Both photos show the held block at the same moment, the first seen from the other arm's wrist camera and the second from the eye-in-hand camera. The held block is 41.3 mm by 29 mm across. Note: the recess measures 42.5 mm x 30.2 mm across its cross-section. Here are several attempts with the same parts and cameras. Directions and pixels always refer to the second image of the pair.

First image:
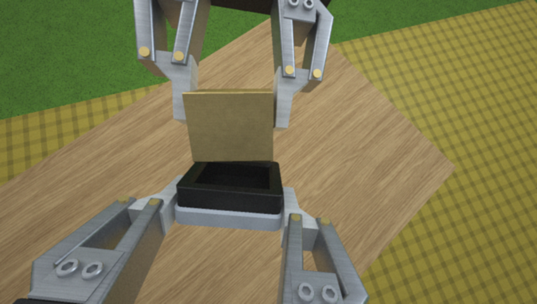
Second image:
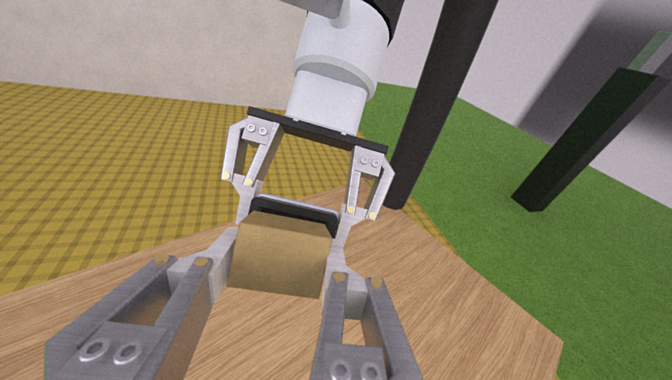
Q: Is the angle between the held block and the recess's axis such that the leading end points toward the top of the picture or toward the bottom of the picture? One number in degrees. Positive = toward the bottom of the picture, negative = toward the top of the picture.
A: -1.5

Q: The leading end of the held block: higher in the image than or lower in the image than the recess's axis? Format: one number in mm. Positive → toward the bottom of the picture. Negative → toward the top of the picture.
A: -2.5
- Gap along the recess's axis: 14.5 mm

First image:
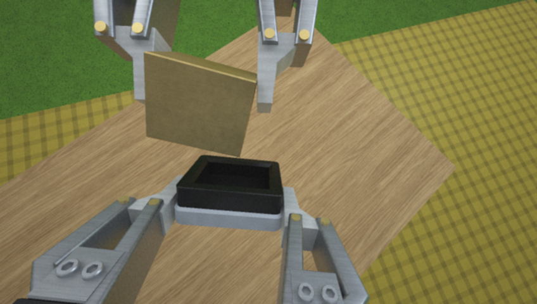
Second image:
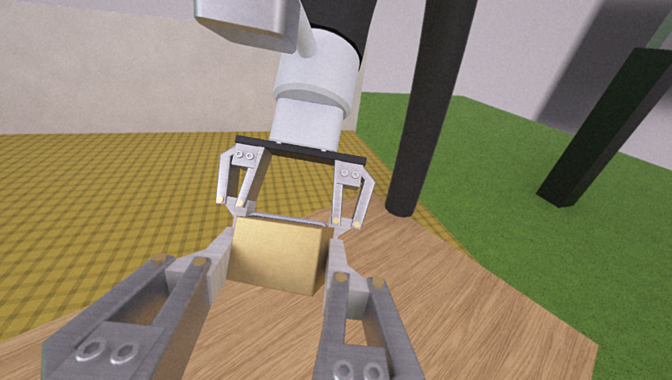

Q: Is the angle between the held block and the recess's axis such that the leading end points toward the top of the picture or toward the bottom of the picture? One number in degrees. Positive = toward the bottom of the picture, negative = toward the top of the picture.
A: +7.1

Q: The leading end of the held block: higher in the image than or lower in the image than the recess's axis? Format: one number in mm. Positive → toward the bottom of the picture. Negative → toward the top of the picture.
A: -9.8
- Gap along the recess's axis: 25.5 mm
